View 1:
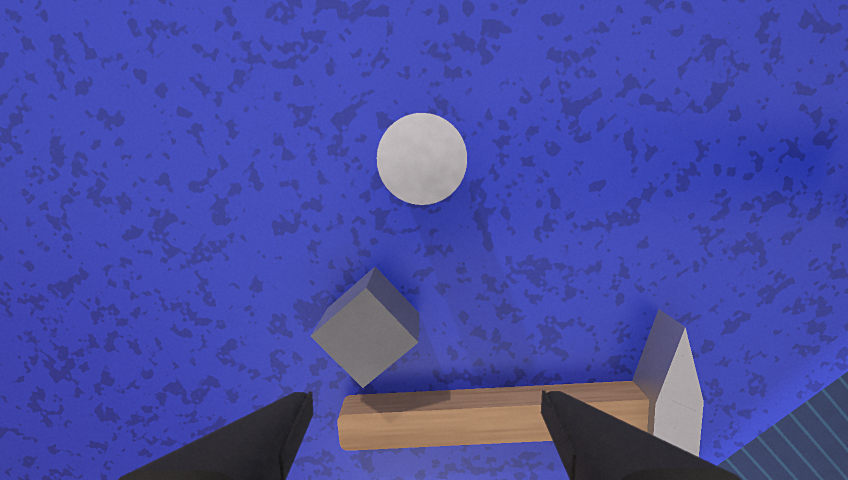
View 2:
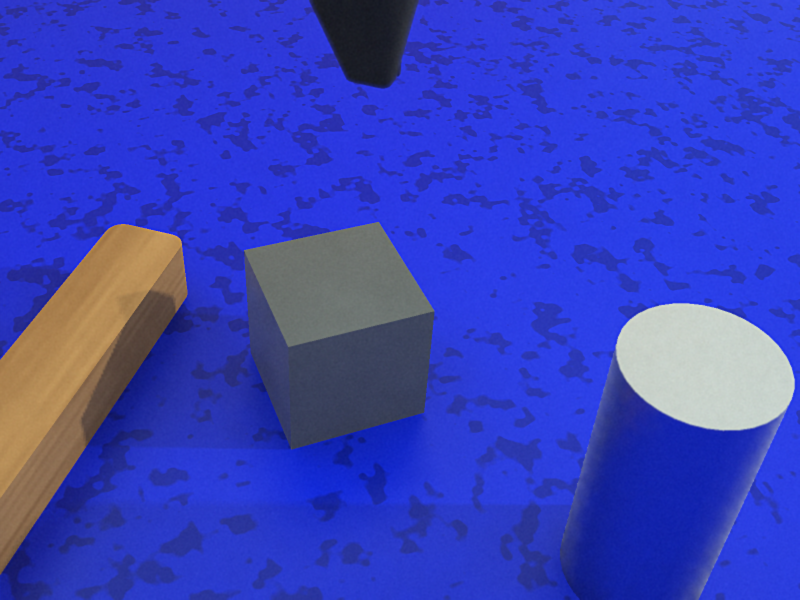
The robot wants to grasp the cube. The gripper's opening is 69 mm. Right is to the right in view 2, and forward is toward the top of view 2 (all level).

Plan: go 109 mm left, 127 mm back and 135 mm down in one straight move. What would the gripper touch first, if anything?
Nothing
